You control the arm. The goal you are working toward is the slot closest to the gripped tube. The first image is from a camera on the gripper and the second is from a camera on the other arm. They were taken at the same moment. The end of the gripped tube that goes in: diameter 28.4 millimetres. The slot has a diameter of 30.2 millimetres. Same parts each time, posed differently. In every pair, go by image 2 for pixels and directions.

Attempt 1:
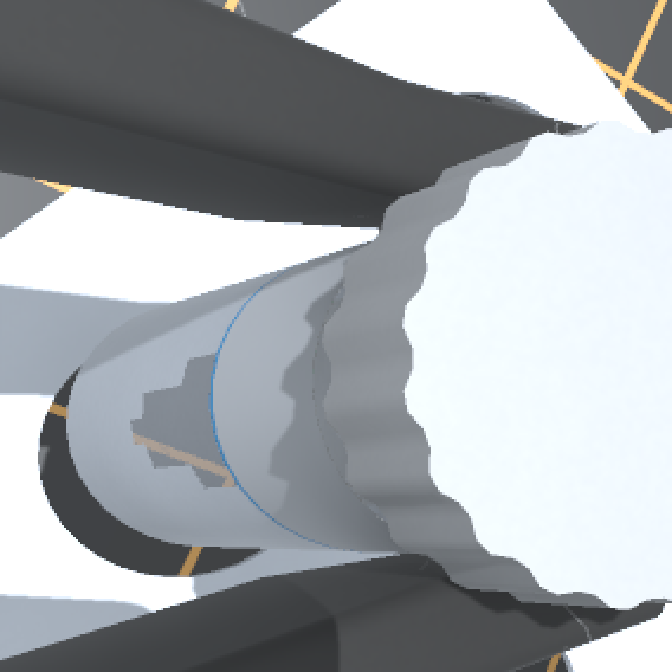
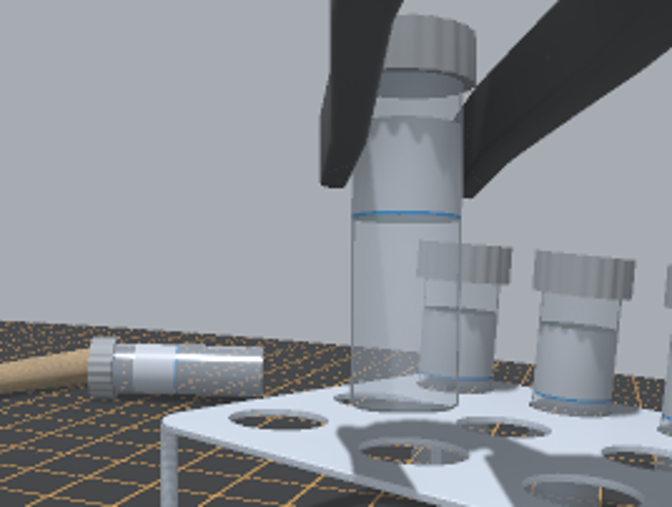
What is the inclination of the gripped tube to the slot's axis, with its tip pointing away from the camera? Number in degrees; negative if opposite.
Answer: -4
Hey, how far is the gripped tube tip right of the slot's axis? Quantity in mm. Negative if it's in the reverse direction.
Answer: -3.4
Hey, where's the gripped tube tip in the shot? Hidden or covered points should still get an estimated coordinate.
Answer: (404, 407)
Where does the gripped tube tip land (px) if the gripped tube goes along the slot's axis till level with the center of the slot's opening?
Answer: (401, 450)

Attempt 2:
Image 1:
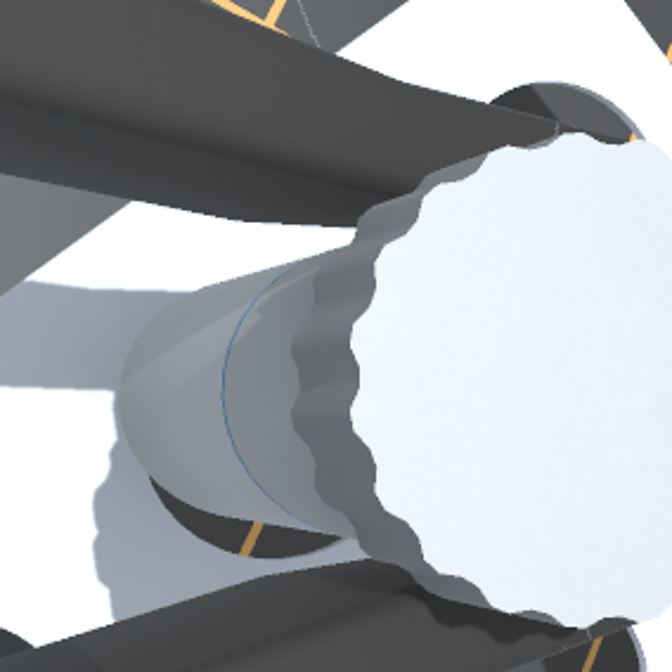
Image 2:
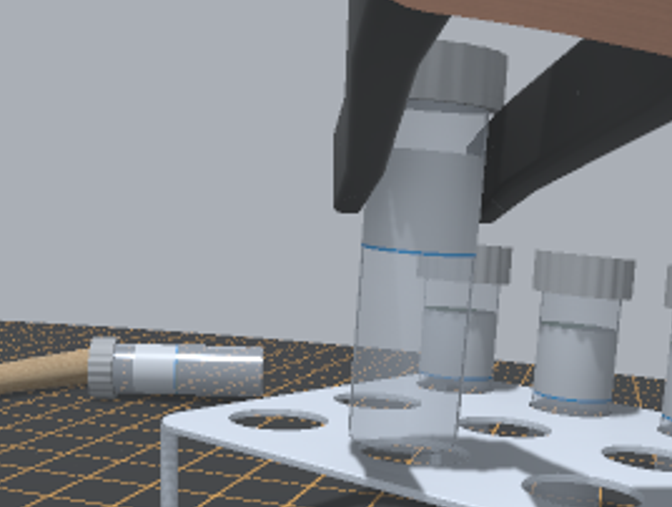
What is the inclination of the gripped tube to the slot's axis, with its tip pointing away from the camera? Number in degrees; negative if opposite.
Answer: 3
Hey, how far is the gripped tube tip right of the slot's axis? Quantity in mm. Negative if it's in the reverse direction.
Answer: -3.4
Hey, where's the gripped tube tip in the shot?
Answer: (402, 439)
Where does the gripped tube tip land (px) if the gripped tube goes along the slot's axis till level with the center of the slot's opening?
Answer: (401, 454)

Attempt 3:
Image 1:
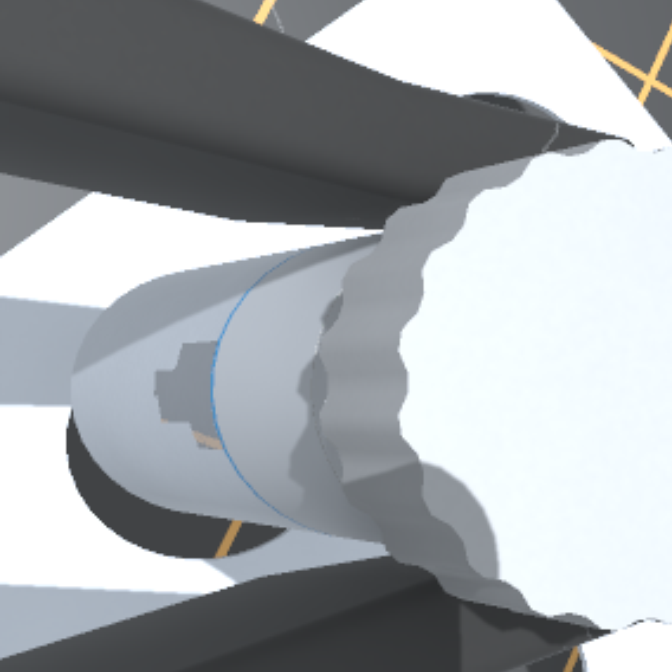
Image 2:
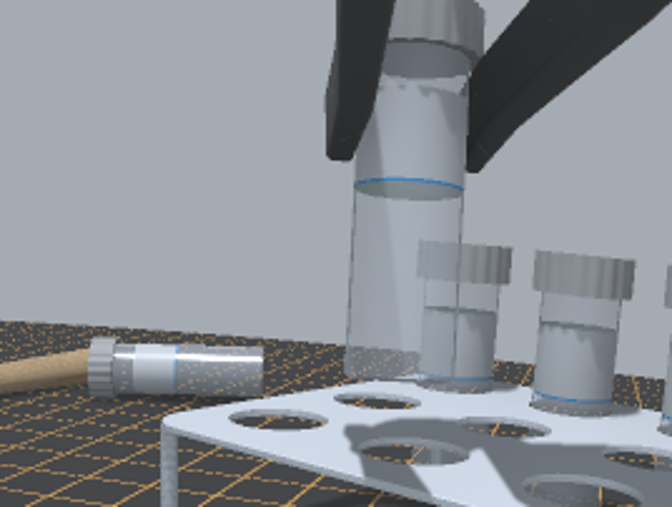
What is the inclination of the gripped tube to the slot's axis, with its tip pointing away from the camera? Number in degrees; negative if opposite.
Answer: -7
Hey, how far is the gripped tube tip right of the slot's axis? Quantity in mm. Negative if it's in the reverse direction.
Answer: -5.2
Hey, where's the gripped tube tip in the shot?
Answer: (399, 380)
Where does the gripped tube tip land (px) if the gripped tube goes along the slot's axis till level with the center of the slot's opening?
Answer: (394, 452)

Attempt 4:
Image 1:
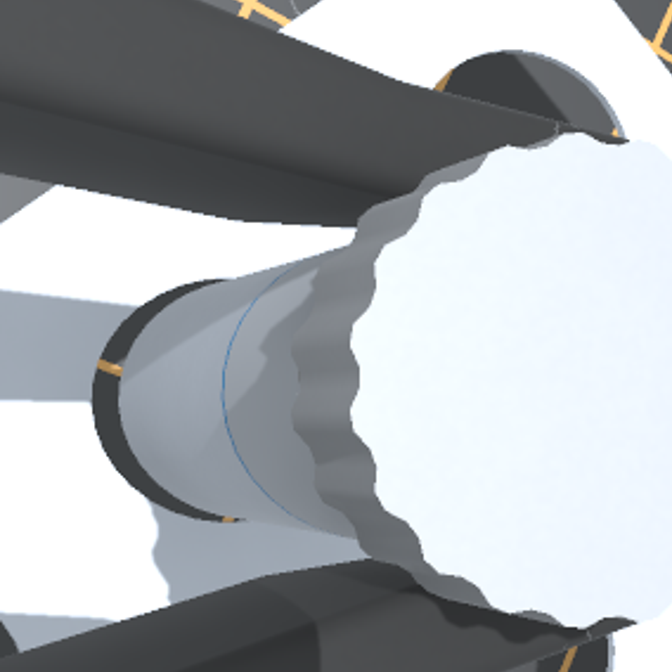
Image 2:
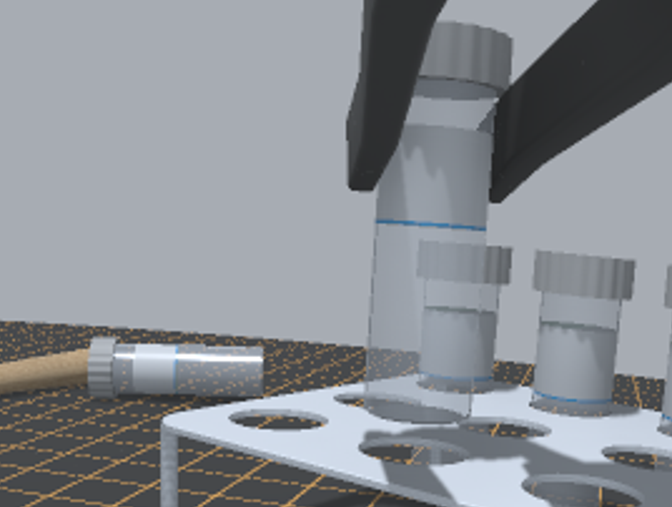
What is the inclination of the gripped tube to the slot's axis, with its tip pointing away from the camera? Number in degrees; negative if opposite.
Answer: 0
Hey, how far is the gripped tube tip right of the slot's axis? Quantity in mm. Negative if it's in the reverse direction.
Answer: 0.0
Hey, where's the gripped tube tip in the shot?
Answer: (416, 414)
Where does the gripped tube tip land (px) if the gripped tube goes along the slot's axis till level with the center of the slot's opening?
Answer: (414, 450)
